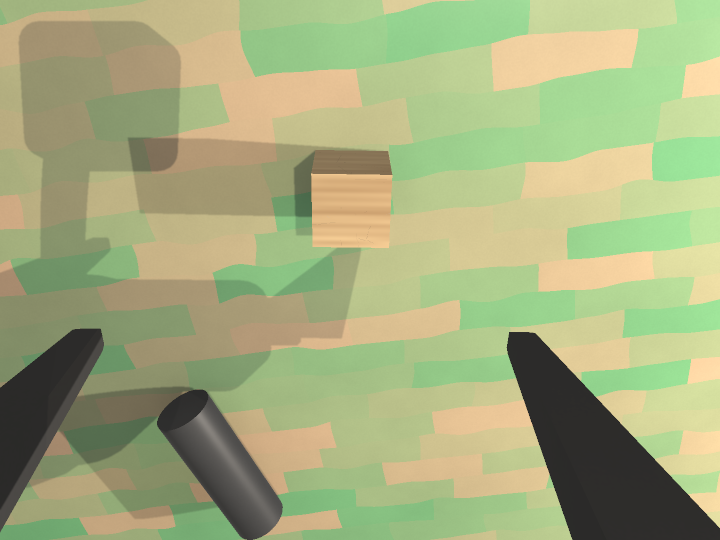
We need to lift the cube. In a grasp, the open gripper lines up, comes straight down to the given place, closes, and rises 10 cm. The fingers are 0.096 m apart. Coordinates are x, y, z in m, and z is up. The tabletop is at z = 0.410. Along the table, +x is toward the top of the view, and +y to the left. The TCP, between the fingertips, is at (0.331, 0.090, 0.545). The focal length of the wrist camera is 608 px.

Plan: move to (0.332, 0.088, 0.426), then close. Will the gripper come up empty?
No.
